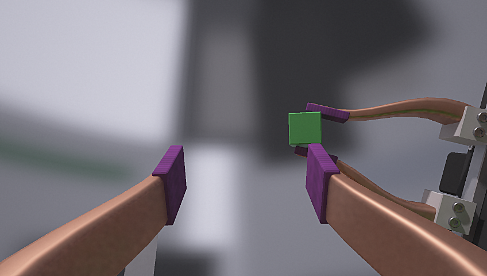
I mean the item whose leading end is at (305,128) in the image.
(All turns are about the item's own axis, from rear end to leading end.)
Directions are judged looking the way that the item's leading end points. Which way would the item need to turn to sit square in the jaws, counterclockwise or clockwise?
Counterclockwise

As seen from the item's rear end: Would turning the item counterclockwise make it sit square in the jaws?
Yes

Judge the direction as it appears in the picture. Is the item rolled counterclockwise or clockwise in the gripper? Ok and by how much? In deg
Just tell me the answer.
Counterclockwise, 16.4°

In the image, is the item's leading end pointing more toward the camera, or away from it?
Toward

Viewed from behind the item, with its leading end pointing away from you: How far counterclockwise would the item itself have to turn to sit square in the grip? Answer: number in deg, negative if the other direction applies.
16.4
